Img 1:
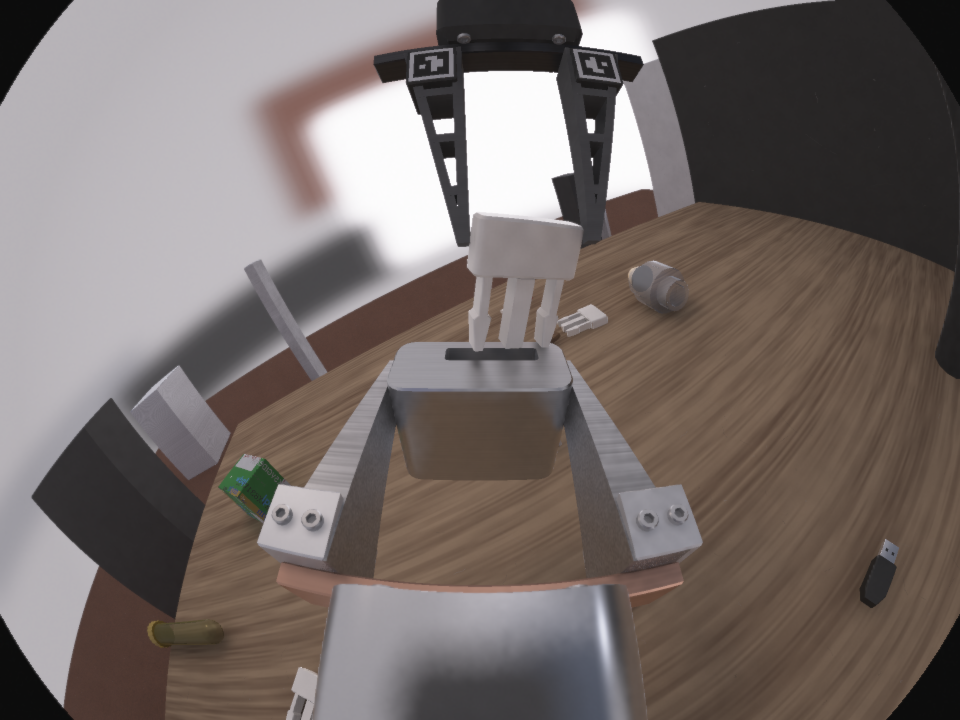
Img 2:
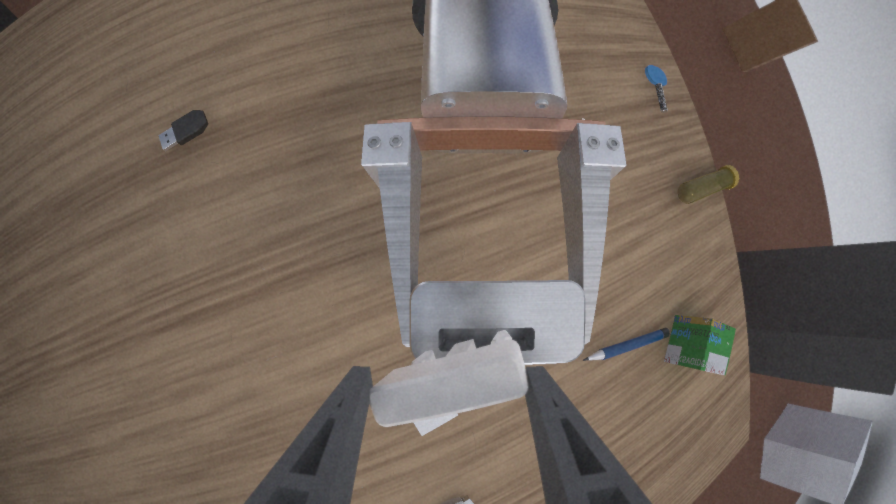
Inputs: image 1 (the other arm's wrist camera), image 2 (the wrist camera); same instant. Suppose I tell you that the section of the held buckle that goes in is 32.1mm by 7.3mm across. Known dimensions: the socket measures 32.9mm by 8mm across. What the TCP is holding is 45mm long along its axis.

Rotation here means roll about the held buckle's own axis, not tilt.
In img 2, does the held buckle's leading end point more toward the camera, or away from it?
away
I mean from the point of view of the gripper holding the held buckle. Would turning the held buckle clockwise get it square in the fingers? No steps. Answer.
yes
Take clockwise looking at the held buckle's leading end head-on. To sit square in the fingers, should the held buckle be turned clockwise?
no
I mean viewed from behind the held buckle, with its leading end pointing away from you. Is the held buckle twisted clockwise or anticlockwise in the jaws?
anticlockwise
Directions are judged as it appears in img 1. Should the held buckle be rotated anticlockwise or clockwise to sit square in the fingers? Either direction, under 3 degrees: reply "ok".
clockwise
